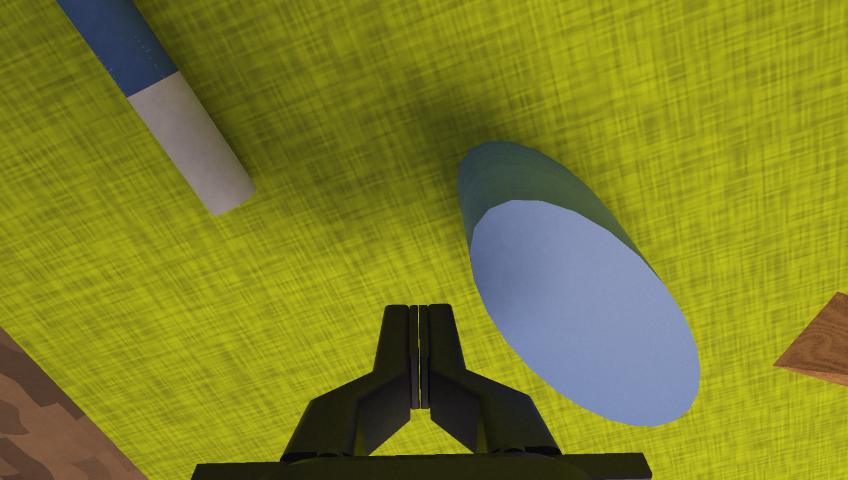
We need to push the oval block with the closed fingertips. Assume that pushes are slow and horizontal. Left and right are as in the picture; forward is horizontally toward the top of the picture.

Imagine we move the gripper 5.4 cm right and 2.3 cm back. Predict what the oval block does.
It slides, and turns counterclockwise by about 15° (seen from above).

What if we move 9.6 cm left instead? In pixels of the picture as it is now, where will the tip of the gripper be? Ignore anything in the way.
[92, 334]

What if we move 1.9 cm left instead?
[353, 331]
